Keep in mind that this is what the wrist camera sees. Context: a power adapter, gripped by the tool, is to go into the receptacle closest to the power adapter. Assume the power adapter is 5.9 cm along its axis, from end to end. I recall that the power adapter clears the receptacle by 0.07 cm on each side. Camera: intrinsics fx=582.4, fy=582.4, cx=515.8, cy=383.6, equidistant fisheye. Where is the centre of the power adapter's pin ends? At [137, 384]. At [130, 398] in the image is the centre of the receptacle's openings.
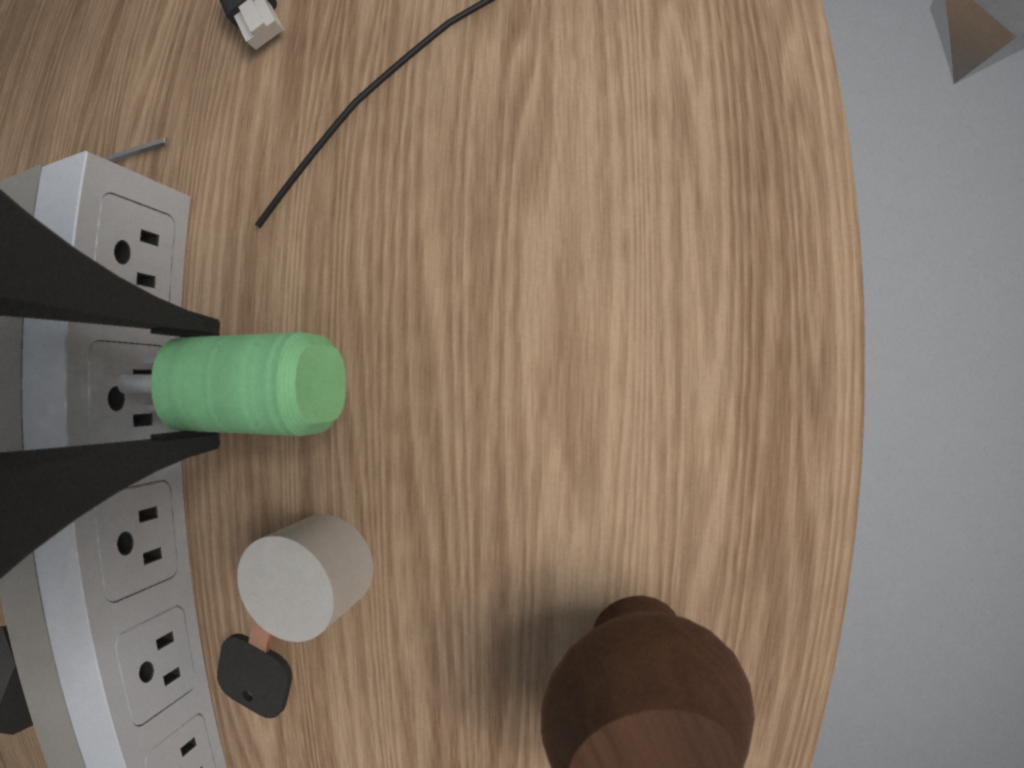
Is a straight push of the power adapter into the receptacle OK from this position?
Not yet. Move the power adapter 3.9 mm down in the image and 3.5 mm away from the camera. Then slide it straight in.

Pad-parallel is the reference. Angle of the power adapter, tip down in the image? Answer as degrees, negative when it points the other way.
0
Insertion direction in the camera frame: [-0.99, 0.00, 0.14]
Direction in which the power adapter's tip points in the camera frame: [-0.99, 0.00, 0.14]
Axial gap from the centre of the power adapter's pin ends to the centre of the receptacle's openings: 6.3 mm
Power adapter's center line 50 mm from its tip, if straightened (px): [288, 384]
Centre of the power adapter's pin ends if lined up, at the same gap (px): [145, 398]
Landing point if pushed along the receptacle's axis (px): [122, 384]
